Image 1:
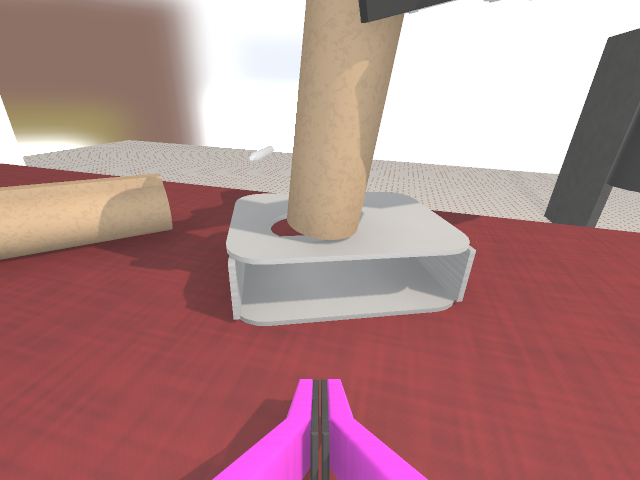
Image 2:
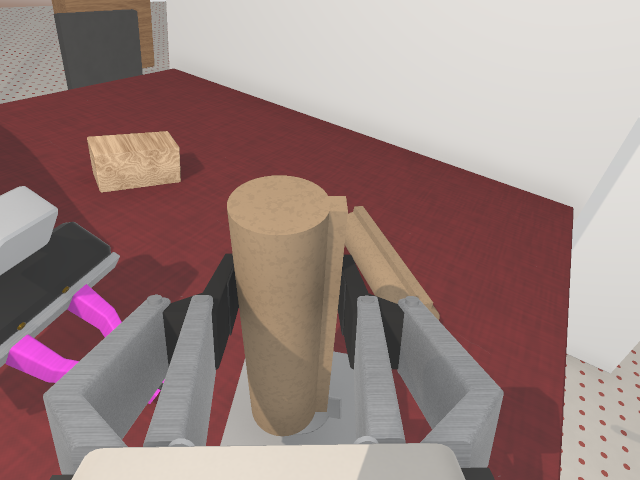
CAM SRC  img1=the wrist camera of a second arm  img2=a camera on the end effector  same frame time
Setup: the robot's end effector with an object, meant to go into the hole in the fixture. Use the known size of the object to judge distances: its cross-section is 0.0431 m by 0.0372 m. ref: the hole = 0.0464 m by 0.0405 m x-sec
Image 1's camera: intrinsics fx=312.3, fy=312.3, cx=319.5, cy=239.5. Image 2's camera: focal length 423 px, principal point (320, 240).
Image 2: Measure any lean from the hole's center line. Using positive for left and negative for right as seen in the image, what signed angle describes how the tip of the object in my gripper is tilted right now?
-6°
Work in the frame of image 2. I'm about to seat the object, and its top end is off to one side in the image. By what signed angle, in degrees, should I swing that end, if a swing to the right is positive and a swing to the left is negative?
6°
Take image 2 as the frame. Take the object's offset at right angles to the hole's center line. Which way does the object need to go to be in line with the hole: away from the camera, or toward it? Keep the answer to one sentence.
It needs to go away from the camera.
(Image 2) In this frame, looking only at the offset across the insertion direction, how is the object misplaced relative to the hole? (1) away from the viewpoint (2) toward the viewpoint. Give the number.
2
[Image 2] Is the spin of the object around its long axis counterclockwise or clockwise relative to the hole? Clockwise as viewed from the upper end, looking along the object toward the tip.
Counterclockwise
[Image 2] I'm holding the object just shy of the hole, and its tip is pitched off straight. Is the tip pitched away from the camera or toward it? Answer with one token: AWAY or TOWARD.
AWAY
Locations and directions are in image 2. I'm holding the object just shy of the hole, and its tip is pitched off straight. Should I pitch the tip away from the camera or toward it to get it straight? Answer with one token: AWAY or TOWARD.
TOWARD
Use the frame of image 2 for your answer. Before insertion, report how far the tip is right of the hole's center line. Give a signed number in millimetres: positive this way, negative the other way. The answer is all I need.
-7.2
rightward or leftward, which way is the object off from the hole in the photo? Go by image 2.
leftward
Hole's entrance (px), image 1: (307, 224)
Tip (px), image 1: (322, 221)
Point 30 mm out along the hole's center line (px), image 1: (308, 170)
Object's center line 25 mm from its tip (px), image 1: (329, 175)
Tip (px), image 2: (284, 404)
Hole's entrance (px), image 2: (297, 400)
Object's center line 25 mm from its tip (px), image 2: (283, 380)
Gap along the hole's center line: 4.7 mm
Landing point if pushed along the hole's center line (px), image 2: (283, 408)
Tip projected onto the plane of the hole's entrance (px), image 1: (322, 229)
